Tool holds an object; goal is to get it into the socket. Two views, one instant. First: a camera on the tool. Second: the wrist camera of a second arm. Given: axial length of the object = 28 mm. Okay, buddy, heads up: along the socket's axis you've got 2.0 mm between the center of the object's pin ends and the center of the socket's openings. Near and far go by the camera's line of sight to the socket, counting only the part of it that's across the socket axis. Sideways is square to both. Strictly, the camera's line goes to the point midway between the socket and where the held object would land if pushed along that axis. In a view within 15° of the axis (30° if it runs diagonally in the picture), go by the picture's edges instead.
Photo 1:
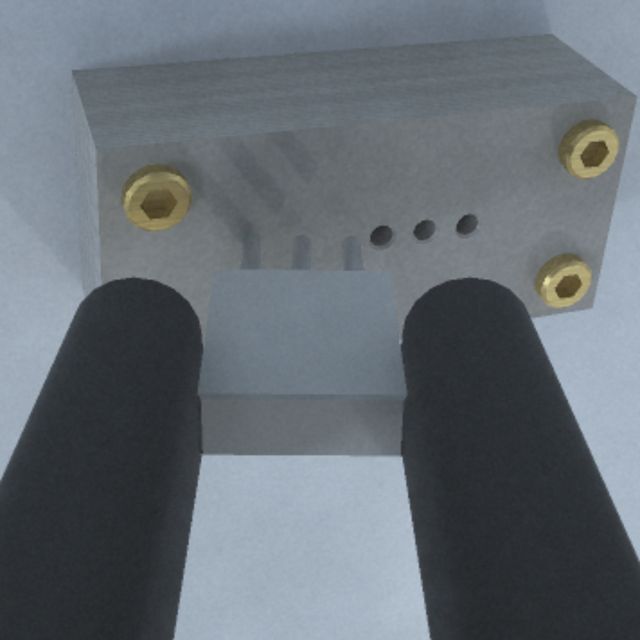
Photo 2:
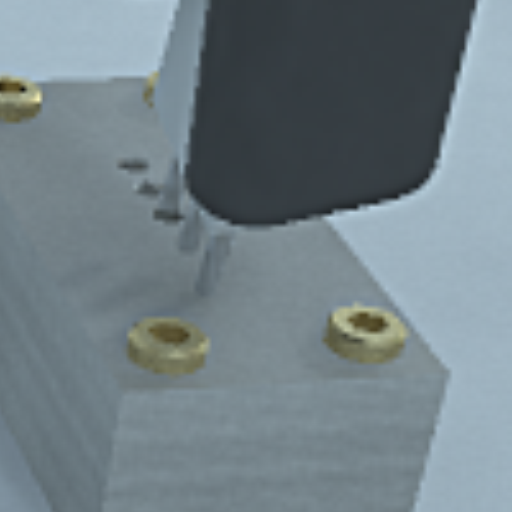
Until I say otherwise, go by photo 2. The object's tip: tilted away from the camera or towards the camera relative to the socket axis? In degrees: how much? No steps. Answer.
17° away
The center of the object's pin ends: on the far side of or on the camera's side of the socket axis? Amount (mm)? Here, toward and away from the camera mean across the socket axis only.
14.4 mm to the camera's side
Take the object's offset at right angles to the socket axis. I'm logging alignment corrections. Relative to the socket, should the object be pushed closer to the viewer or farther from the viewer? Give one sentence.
It should be pushed farther from the viewer.
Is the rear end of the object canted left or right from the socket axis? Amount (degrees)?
5° right
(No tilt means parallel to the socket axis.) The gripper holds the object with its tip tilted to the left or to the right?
The tip is tilted to the left.
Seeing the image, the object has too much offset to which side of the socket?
The right
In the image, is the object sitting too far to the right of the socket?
Yes
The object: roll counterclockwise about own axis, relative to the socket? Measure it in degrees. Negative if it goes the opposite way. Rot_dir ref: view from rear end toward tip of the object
2
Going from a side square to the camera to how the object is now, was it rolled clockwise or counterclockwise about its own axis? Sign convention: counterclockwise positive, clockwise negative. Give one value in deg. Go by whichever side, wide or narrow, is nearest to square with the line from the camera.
30
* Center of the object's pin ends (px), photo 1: (302, 243)
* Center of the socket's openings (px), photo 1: (425, 231)
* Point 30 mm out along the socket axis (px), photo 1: (567, 416)
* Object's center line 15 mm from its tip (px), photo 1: (302, 329)
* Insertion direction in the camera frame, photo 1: [-0.30, -0.44, 0.85]
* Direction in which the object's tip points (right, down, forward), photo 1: [0.00, -0.41, 0.91]
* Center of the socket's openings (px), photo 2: (150, 188)
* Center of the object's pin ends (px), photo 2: (187, 246)
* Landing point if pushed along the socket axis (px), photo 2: (183, 266)
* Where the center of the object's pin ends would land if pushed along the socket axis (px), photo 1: (296, 233)
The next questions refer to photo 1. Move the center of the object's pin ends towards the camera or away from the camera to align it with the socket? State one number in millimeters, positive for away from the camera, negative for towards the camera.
9.6
